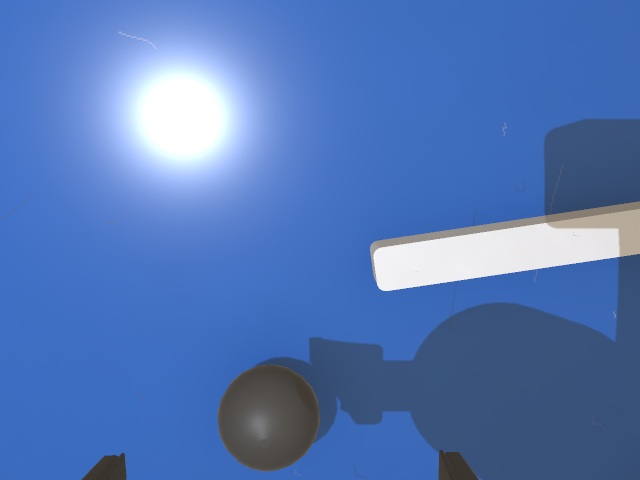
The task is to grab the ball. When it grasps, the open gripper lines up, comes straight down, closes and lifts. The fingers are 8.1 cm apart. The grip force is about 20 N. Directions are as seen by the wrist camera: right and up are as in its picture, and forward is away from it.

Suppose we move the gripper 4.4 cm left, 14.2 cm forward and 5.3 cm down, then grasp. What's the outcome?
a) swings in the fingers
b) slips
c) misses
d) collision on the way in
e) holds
d

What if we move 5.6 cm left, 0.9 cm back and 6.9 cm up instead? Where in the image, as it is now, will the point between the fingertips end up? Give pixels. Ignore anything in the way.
[47, 203]

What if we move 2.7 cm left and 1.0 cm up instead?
[179, 432]

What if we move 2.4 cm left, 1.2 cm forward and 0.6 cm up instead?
[199, 434]

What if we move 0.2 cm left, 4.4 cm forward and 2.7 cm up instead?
[285, 337]
